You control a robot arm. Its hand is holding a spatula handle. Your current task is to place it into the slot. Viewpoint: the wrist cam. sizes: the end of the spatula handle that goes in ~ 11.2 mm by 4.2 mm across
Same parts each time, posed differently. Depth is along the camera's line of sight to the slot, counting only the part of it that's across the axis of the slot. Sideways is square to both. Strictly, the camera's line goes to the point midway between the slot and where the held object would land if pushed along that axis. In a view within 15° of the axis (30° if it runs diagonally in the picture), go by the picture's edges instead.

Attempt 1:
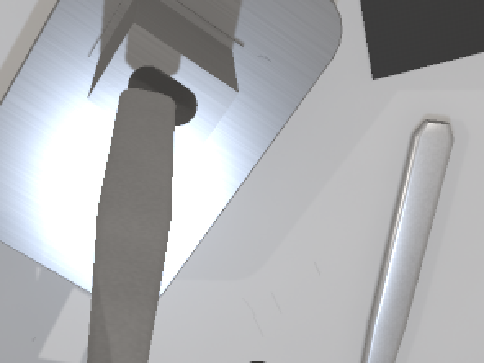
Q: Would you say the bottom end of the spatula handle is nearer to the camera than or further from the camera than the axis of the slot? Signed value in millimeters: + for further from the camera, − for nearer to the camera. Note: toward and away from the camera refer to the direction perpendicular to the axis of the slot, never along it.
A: -2
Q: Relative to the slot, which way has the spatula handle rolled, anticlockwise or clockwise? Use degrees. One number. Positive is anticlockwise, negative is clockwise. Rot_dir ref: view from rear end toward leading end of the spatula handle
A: 21
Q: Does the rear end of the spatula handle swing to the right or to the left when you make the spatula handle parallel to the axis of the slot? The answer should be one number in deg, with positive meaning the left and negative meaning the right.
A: 0
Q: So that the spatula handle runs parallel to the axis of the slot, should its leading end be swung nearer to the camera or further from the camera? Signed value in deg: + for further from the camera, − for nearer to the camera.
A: 0
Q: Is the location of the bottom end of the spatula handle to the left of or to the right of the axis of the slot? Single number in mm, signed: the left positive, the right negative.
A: 3

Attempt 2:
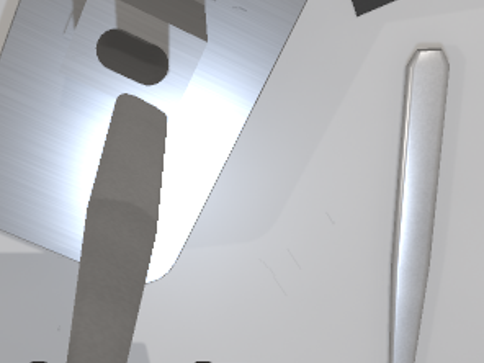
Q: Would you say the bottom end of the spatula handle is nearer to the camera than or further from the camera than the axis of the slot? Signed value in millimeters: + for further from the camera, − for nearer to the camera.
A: 7
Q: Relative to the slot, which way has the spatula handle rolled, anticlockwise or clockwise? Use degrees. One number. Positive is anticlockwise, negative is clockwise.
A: -3
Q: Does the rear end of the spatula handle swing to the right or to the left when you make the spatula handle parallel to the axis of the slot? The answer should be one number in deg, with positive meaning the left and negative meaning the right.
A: -1
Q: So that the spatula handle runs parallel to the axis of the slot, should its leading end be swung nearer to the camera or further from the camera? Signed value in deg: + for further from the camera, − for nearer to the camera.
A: -1
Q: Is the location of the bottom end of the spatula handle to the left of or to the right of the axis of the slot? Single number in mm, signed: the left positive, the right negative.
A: -3

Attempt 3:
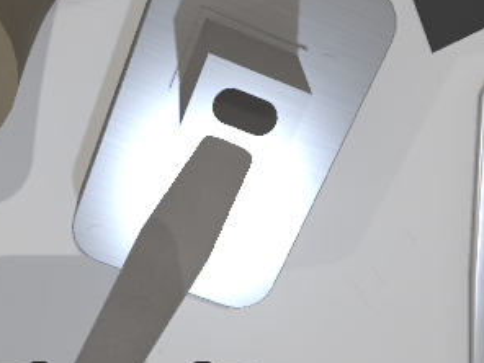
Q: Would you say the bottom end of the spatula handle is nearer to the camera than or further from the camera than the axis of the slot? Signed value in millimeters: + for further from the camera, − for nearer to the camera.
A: -3
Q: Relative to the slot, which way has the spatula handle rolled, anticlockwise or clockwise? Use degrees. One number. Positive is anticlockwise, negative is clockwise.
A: 1
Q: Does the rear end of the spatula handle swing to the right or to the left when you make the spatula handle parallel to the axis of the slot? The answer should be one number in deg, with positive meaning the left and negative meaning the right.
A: -9
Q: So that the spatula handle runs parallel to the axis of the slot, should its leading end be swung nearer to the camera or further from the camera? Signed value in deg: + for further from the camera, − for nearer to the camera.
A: -7
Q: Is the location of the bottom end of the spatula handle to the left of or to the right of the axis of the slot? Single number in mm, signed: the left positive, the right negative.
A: 5

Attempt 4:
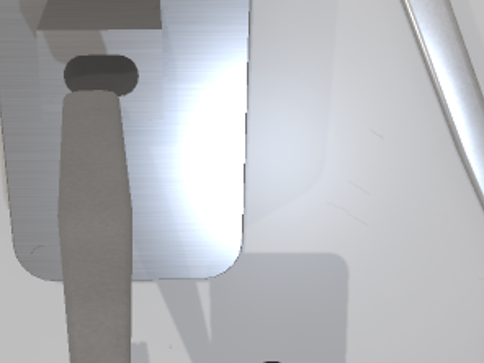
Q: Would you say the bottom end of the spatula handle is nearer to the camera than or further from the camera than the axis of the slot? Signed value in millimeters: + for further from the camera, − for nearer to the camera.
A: 1
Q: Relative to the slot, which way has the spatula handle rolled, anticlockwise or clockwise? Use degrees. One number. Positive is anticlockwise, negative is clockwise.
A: 0
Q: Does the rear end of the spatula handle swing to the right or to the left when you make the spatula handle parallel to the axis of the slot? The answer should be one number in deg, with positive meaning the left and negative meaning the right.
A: 3
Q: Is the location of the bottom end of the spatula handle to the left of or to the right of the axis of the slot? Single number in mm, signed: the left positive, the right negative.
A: 1

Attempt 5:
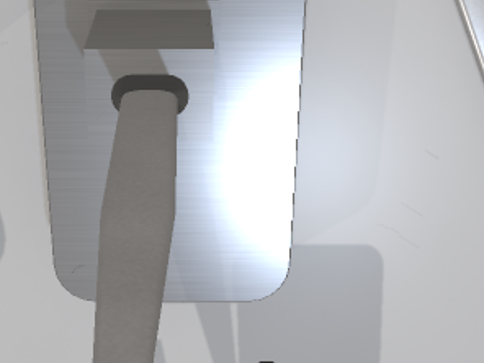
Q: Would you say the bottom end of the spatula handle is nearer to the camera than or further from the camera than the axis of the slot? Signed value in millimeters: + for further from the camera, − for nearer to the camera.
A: 0
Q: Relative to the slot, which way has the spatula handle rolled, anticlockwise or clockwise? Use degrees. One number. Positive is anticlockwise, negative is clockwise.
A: 0
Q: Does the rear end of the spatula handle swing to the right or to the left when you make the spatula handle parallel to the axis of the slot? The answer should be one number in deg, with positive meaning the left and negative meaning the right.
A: 0
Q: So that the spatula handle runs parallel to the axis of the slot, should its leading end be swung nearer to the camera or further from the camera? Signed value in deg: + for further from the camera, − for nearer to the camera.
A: 0
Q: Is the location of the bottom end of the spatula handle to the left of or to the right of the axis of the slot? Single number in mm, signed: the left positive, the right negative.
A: 0

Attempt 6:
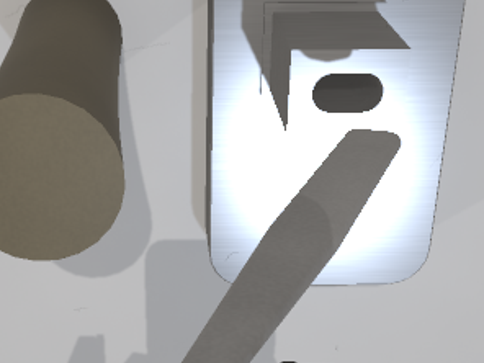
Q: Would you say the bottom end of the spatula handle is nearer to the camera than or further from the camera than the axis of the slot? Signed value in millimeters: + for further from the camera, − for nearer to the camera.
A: 2
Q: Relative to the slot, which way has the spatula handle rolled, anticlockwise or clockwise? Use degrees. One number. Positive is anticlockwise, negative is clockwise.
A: 0
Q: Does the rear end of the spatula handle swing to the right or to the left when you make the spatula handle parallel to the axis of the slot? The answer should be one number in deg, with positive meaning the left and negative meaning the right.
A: -15
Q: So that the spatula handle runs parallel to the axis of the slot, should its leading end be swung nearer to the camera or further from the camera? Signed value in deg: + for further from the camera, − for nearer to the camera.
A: -16
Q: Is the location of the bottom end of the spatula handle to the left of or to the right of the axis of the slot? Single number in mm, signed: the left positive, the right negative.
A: 0

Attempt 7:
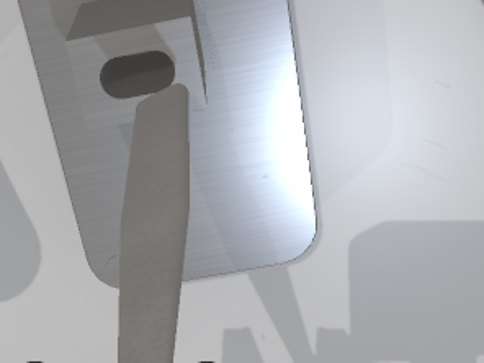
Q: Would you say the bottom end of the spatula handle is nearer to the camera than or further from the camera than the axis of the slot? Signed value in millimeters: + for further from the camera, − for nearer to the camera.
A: 2
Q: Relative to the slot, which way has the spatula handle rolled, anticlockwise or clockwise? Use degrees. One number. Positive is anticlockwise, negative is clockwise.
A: 16
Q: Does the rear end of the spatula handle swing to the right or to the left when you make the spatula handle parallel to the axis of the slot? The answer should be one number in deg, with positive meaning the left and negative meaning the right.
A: 0
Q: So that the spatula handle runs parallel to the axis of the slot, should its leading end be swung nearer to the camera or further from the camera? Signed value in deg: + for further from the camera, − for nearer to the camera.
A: 0
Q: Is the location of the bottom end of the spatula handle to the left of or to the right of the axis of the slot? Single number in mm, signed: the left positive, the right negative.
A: -6
